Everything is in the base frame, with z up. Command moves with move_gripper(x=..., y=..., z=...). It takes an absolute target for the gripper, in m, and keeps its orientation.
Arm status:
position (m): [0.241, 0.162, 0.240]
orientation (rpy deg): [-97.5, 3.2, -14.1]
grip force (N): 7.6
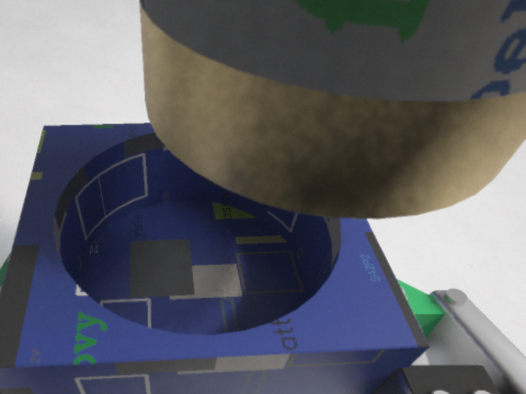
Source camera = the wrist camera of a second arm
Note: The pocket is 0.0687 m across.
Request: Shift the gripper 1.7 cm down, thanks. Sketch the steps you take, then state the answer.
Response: Now at [0.241, 0.162, 0.240]
Move by [0.000, 0.000, -0.017]
x: 0.241 + 0.000 = 0.241
y: 0.162 + 0.000 = 0.162
z: 0.240 - 0.017 = 0.223
Final answer: move_gripper(x=0.241, y=0.162, z=0.223)
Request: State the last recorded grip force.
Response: 7.6 N
